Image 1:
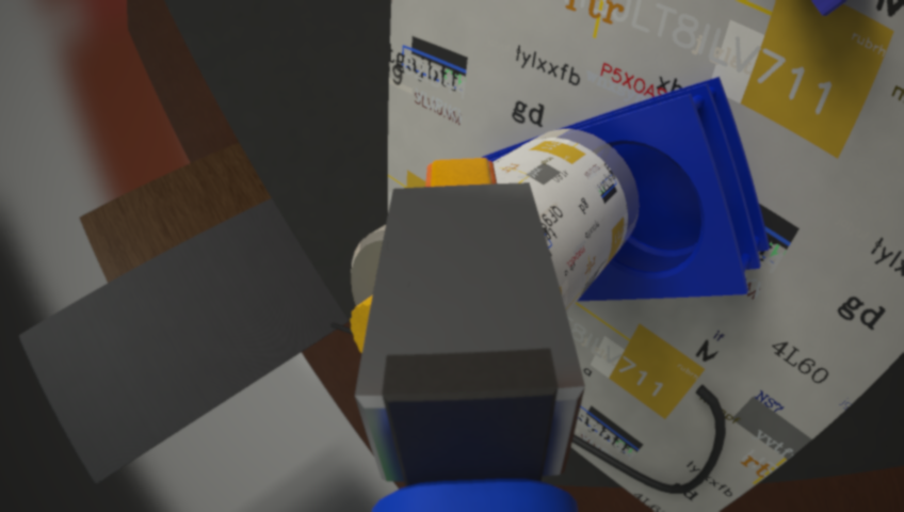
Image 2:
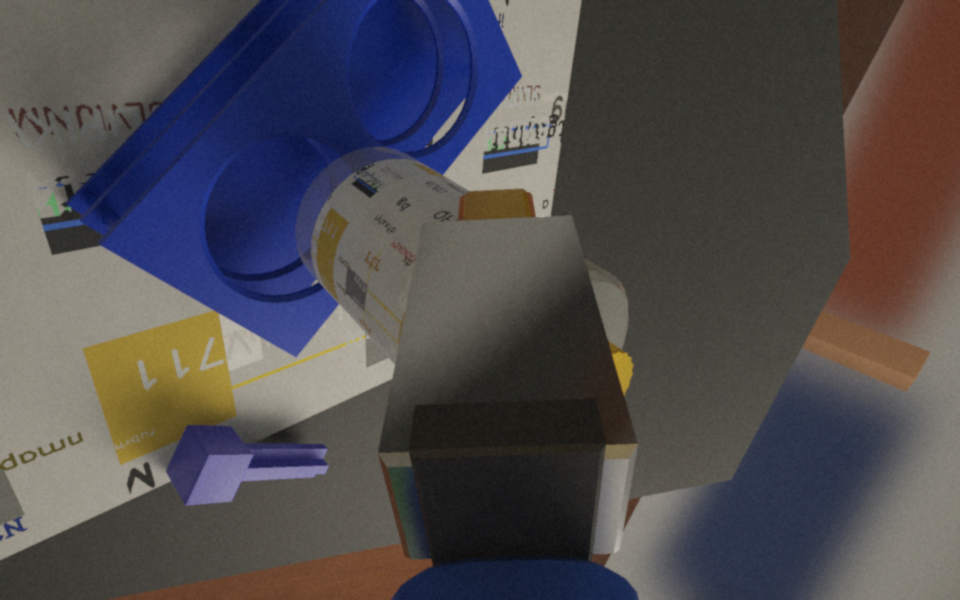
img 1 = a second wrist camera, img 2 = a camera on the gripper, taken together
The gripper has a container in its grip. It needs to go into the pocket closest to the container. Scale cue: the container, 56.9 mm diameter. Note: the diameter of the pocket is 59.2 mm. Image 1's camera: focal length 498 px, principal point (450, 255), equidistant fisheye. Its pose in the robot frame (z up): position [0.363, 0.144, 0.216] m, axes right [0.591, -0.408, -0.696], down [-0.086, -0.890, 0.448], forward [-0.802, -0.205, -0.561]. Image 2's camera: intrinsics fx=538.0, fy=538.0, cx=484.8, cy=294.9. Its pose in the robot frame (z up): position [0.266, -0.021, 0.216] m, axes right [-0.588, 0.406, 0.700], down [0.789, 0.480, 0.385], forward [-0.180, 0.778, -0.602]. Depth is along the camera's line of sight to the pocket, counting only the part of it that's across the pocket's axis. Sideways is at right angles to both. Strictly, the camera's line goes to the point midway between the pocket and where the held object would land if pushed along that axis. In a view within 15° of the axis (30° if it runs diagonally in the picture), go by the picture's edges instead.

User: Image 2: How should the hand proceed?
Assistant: Tilt the container's rear end 7° toward the top of the picture and 2° further from the camera, pivoting on its leading end. Move the container 14 mm toward the bottom of the picture and 19 mm nearer to the camera. Then slide it straight in.
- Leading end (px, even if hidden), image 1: (576, 193)
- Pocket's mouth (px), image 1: (635, 212)
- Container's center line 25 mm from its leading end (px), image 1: (549, 216)
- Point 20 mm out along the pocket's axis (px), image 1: (612, 232)
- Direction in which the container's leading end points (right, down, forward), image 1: [0.61, -0.45, 0.65]
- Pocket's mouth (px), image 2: (293, 221)
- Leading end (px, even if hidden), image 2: (368, 220)
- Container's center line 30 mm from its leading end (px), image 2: (410, 254)
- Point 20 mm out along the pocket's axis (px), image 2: (322, 239)
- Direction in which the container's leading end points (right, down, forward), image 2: [-0.61, -0.47, 0.63]
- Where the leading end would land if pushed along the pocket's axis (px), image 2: (351, 212)
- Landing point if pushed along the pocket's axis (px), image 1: (589, 184)
